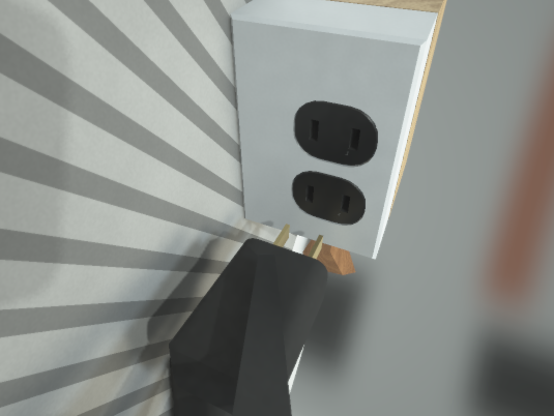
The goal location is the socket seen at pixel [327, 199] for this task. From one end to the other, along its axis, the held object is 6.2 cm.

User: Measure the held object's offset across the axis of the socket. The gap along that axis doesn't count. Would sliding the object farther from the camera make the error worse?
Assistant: Yes
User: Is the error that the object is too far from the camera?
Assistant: Yes
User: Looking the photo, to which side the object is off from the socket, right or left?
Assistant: Left
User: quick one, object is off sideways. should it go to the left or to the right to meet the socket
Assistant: to the right
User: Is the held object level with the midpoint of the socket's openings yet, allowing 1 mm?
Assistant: no
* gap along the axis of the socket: 5.2 mm
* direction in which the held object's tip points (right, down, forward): [0.40, -0.50, 0.77]
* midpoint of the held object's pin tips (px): (304, 235)
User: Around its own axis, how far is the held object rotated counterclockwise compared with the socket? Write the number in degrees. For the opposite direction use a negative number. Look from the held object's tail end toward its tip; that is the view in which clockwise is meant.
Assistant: -1
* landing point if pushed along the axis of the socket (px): (308, 226)
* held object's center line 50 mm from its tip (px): (239, 348)
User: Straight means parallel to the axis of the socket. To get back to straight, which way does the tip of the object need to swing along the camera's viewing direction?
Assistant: Toward the camera
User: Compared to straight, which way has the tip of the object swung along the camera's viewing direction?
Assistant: Away from the camera
